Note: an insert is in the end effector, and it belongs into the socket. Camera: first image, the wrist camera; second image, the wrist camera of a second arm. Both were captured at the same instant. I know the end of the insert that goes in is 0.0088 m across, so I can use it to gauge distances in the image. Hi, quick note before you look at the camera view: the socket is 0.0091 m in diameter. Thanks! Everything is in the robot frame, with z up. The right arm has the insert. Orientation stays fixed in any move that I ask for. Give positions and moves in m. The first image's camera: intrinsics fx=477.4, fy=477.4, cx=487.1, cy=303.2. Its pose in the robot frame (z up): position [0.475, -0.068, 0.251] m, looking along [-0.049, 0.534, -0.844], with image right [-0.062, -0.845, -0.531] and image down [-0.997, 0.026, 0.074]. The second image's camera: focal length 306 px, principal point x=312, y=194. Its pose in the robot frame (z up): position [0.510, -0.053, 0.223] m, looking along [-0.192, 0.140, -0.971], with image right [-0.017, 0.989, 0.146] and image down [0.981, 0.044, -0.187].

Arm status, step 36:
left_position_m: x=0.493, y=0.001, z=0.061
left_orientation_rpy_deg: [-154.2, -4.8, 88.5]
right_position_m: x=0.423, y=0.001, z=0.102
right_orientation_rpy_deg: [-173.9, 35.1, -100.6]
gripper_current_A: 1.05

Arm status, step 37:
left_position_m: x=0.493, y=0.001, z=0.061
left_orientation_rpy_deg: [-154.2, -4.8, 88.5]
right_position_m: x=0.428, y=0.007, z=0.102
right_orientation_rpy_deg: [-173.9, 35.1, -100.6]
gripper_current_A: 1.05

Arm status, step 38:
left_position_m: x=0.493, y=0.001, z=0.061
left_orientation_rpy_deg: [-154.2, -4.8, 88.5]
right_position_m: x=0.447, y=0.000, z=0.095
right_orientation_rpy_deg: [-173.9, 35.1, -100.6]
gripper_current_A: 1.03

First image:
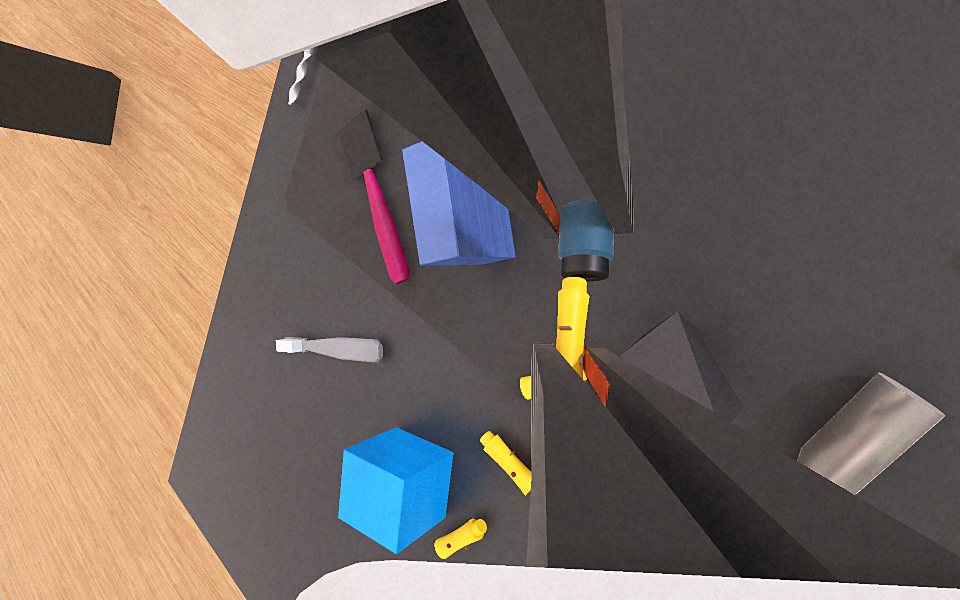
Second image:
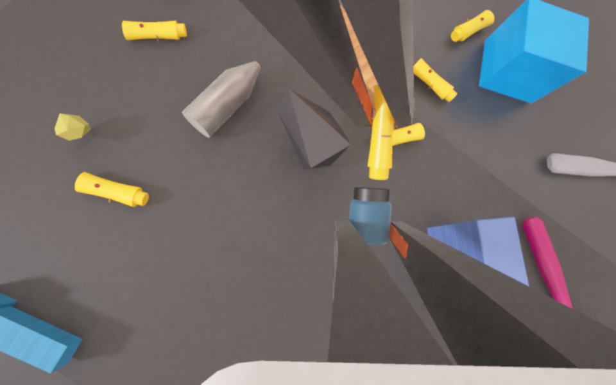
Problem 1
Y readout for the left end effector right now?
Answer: 0.001 m
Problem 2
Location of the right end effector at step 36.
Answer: x=0.423, y=0.001, z=0.102
